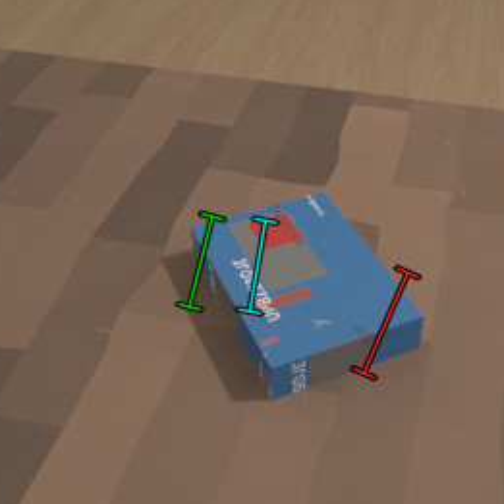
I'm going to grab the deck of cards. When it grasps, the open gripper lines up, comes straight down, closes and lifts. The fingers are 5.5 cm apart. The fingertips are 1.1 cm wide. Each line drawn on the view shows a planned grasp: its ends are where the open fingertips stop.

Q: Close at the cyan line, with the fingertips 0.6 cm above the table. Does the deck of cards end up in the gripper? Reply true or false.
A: false
